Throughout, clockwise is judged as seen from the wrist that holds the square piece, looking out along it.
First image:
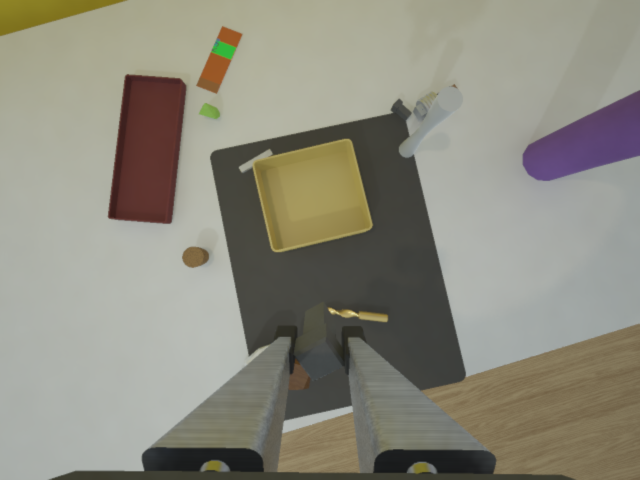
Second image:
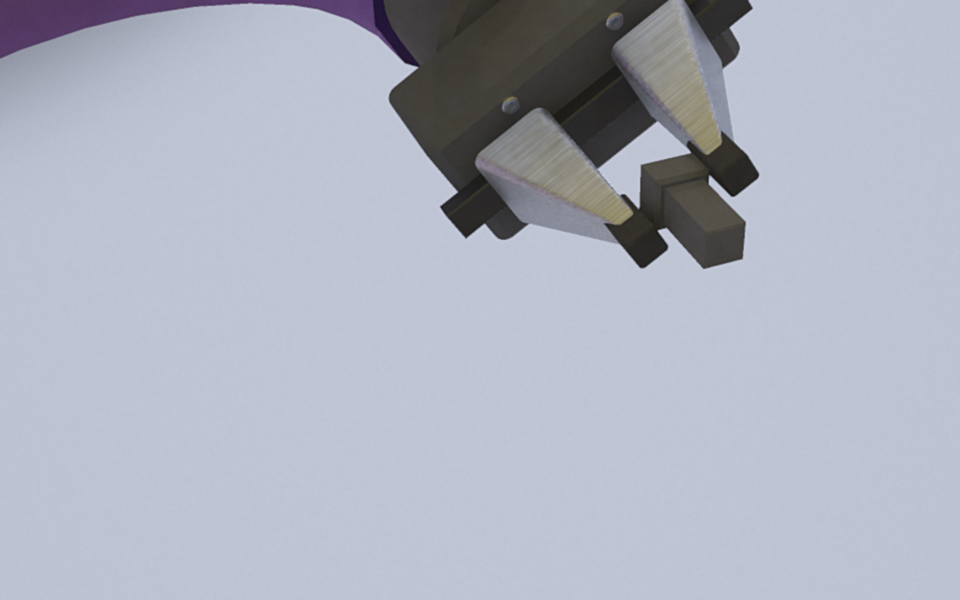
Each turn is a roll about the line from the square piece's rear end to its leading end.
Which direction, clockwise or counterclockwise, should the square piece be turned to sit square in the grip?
clockwise
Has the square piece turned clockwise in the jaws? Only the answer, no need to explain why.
no
